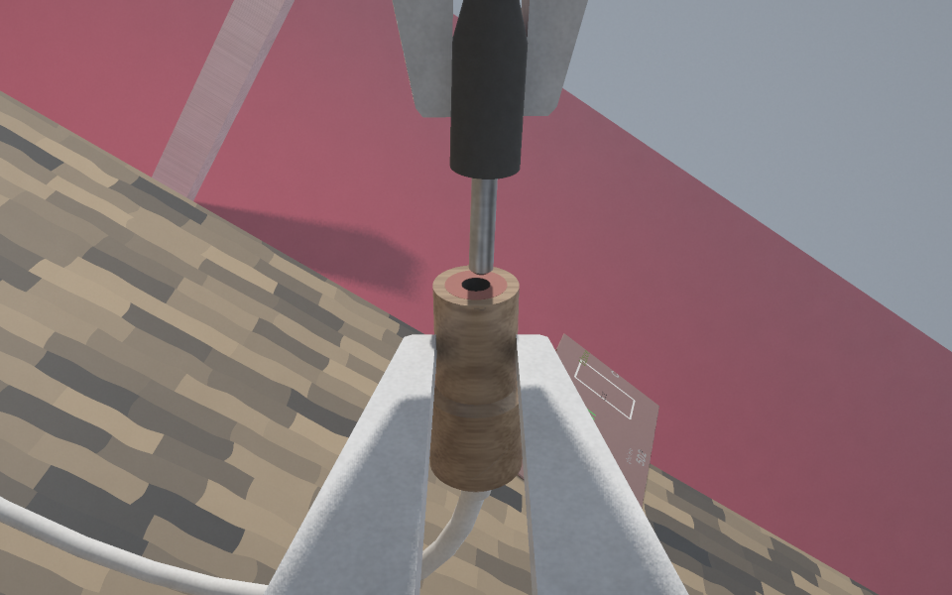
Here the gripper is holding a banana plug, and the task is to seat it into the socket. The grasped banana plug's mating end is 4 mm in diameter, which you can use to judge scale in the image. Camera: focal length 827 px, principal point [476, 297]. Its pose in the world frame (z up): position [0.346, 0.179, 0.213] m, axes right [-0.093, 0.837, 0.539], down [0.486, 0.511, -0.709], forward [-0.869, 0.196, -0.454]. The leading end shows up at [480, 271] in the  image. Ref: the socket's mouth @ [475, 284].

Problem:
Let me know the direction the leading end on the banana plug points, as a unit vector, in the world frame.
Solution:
[-0.01, 0.51, -0.86]
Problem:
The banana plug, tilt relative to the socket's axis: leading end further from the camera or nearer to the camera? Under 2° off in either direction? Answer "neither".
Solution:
neither
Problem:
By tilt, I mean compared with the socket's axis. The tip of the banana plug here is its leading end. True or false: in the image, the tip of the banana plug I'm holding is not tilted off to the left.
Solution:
False
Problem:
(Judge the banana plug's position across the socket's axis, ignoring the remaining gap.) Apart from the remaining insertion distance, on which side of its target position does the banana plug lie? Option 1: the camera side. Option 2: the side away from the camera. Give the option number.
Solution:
2
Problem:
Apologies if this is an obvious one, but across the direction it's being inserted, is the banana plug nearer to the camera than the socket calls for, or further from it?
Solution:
further
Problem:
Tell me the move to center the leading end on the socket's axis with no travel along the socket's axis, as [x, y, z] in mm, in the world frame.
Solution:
[0.7, -0.6, -0.4]
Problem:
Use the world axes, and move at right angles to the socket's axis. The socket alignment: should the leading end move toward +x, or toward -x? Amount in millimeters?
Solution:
+x, 0.7 mm
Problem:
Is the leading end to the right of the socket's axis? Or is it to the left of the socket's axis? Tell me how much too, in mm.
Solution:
Right, 0.8 mm
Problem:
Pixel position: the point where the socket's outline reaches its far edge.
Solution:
[476, 277]
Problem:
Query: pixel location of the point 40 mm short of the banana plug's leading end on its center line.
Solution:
[490, 16]
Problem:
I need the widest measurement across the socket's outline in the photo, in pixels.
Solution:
29 px
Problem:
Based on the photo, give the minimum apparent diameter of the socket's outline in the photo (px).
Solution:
14 px
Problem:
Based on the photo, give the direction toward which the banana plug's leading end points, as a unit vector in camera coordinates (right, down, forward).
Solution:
[-0.03, 0.87, 0.50]
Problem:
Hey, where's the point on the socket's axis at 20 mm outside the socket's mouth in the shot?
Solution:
[475, 168]
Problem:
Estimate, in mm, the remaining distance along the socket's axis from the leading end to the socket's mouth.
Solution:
2.2 mm
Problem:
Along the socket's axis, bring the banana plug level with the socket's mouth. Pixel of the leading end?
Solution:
[480, 282]
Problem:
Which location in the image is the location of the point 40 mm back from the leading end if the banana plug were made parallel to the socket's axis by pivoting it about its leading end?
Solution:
[481, 15]
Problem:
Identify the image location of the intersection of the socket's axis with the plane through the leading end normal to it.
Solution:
[475, 272]
